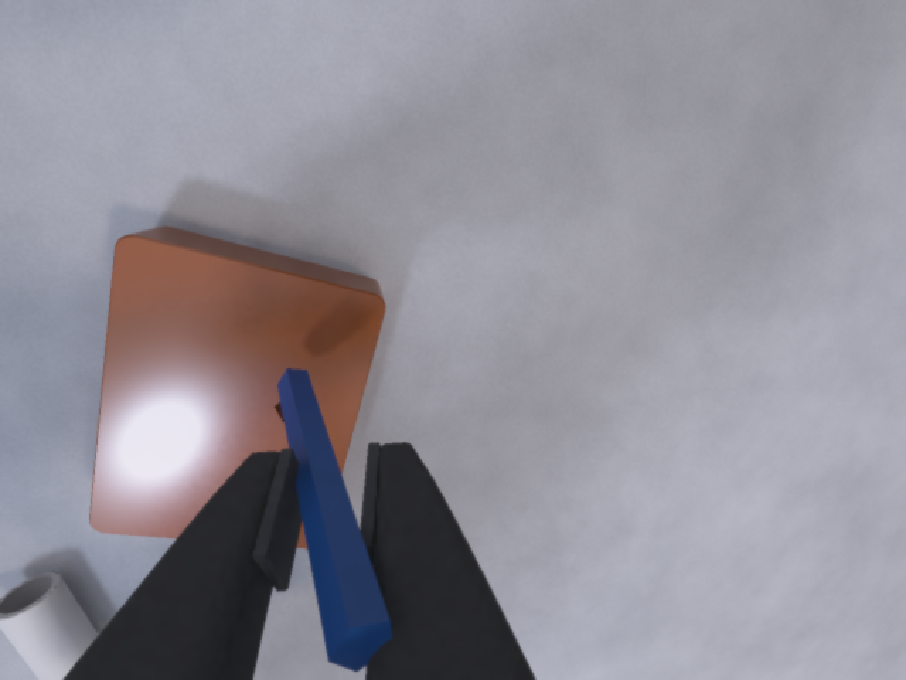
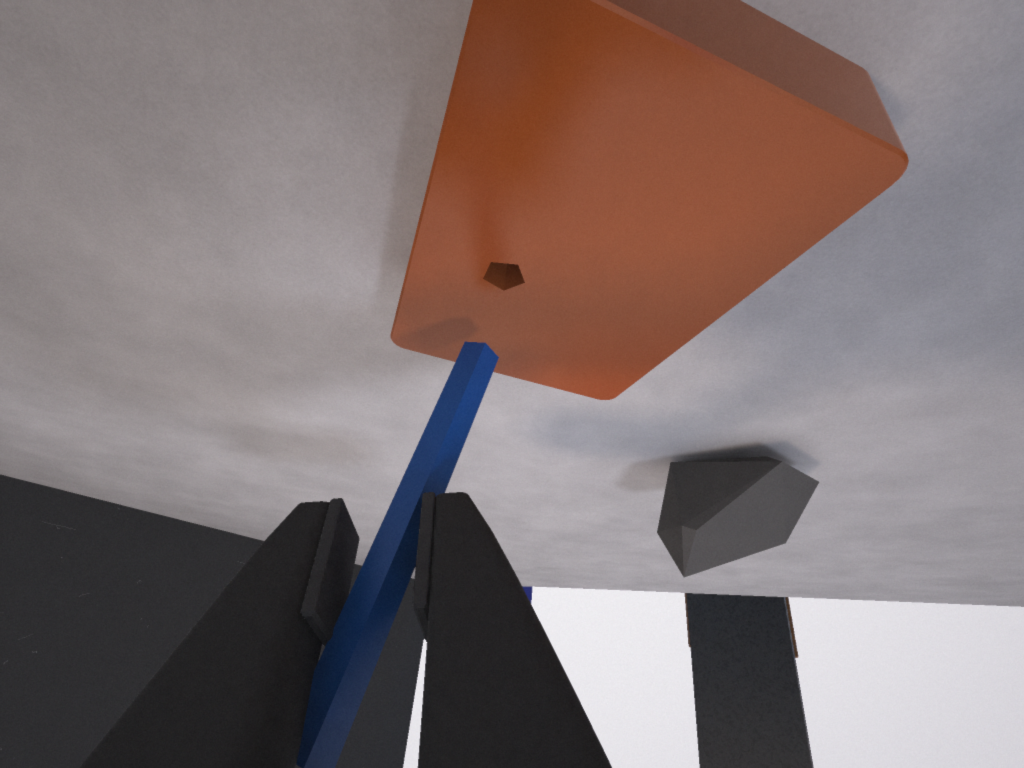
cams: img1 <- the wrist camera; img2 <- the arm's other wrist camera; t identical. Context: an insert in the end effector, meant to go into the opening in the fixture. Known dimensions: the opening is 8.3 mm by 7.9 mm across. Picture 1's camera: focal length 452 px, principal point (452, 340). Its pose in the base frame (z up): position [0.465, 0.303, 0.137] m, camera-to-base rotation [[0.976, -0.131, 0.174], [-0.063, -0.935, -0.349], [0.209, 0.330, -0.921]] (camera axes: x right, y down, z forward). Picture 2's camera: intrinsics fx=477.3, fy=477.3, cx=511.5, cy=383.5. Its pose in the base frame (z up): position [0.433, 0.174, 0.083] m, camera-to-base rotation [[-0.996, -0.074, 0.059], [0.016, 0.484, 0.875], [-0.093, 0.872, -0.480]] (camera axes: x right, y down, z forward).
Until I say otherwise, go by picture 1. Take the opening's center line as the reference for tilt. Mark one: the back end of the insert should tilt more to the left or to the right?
left
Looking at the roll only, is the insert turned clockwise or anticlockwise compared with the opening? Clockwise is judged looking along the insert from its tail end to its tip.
Anticlockwise
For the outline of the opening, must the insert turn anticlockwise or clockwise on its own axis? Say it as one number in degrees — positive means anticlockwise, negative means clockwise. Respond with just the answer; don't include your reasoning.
-20
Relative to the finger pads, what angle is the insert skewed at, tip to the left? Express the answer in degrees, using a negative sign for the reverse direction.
+21
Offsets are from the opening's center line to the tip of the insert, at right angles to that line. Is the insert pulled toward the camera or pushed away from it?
pulled
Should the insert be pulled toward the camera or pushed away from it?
pushed
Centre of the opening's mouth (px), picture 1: (290, 409)
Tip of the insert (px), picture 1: (294, 381)
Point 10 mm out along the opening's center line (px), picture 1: (286, 428)
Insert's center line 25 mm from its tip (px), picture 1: (309, 436)
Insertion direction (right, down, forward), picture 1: [-0.21, -0.33, 0.92]
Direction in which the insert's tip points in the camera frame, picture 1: [-0.41, -0.36, 0.84]
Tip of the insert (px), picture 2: (480, 352)
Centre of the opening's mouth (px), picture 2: (504, 276)
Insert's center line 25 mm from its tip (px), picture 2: (434, 459)
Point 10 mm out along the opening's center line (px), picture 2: (498, 317)
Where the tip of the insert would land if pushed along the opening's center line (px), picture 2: (486, 313)
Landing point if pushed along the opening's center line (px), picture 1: (298, 365)
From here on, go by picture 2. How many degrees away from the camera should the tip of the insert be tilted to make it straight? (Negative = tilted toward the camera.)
-2°
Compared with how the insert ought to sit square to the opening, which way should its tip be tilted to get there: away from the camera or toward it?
Toward it
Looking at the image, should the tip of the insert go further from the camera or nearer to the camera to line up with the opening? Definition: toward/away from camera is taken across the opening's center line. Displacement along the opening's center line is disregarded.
Nearer
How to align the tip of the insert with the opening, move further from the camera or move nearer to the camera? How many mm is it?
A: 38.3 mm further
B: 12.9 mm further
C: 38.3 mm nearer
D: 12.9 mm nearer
D
